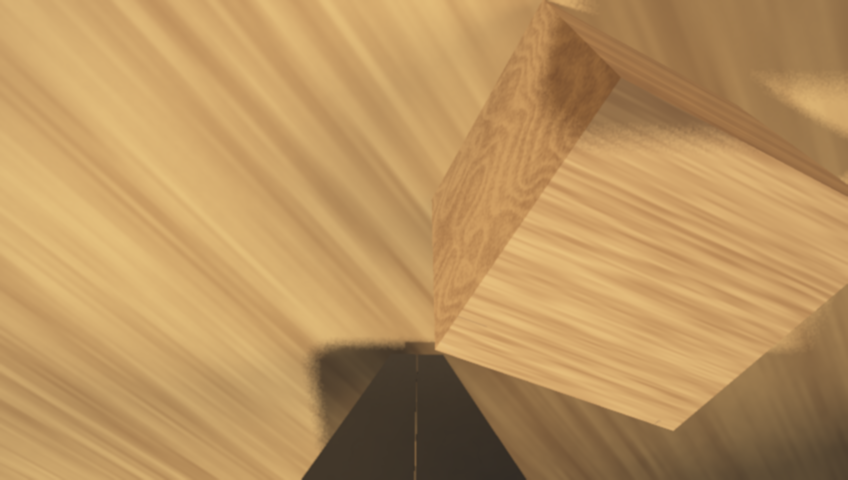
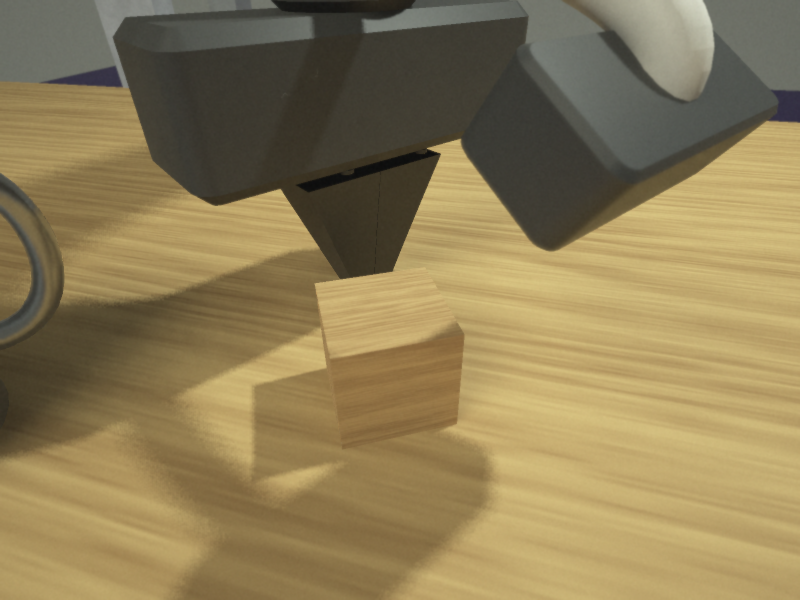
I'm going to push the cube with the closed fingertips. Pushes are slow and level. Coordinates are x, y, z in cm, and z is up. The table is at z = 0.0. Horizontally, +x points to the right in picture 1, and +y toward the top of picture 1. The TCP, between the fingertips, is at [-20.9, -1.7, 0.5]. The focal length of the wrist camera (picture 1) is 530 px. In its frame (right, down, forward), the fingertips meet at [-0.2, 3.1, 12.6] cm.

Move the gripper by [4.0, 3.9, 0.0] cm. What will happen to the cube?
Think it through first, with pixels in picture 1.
The push goes from [416, 371] to [616, 233].
In picture 1, it goes mostly right.
The center of mass is at [606, 210]. Projected to the push's height, it's at [582, 165].
The push's line passes below the center of mass.
Pushing right, below the center of mass, turns it counterclockwise.
Answer: It slides, and turns counterclockwise by about 25° (seen from above).

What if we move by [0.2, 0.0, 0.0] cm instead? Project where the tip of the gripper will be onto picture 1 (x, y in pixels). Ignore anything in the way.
[426, 371]

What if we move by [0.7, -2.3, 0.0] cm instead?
[445, 432]

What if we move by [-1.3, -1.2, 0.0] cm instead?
[364, 405]
